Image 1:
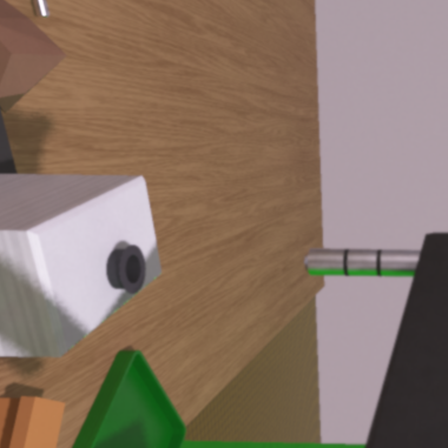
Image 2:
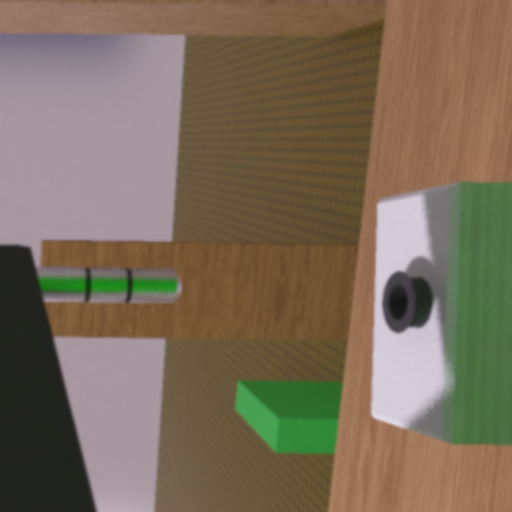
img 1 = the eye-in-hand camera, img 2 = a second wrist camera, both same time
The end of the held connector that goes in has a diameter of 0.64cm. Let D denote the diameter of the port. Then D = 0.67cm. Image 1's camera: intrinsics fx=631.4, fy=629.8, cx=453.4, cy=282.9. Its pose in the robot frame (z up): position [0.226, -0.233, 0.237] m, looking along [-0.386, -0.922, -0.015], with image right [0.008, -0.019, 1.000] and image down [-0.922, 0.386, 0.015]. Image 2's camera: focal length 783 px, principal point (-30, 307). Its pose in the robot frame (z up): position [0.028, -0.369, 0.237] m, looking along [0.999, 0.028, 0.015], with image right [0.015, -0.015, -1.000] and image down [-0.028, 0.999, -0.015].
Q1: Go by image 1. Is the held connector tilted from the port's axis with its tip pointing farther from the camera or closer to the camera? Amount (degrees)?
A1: 0°
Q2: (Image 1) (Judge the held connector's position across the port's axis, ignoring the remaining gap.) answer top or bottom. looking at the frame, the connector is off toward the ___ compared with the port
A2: top
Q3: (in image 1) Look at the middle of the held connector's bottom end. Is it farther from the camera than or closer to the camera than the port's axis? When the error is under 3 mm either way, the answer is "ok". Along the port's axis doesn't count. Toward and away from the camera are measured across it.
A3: ok
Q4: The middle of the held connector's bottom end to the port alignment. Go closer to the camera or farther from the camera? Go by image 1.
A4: closer
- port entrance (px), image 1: (133, 269)
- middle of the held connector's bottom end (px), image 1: (306, 261)
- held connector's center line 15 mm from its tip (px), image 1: (371, 262)
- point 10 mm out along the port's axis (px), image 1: (176, 269)
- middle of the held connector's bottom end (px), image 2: (178, 286)
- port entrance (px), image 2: (398, 302)
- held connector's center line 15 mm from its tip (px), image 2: (97, 284)
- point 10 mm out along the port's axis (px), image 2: (343, 301)
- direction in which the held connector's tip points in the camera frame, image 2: [1.00, 0.02, -0.01]
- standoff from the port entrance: 39.6 mm
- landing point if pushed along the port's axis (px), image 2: (394, 289)
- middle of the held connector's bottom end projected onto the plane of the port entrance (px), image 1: (136, 259)
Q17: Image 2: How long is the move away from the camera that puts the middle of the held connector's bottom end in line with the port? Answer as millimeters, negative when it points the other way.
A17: -1.6
